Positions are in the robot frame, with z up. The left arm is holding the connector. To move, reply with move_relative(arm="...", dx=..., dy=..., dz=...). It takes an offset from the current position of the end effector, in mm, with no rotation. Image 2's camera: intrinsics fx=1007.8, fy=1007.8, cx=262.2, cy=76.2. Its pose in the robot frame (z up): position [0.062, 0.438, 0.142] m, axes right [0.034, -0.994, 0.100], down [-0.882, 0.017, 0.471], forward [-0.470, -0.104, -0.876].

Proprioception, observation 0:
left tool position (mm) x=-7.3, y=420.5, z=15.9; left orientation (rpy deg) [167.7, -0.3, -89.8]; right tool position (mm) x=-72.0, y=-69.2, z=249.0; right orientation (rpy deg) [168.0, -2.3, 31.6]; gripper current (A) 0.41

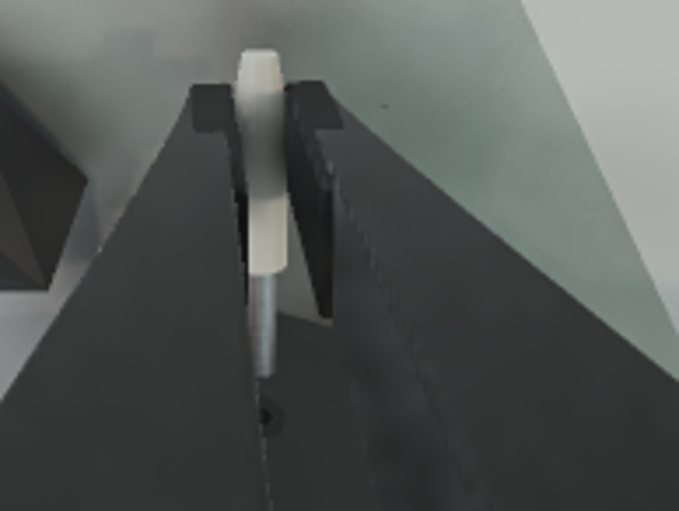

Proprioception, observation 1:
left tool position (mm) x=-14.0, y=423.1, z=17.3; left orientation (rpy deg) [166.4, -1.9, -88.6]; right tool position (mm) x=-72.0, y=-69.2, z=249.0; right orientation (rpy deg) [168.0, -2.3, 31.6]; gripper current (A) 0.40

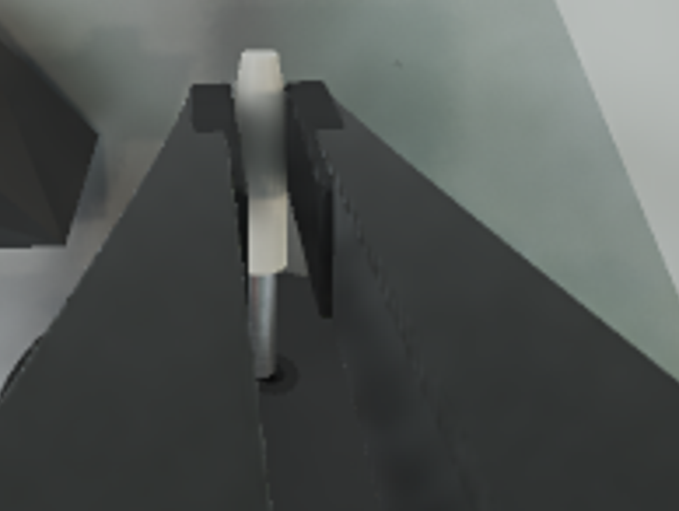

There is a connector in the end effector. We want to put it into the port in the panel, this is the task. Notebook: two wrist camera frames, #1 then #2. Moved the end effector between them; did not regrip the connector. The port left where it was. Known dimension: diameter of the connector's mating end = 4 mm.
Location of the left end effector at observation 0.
x=-7.3, y=420.5, z=15.9
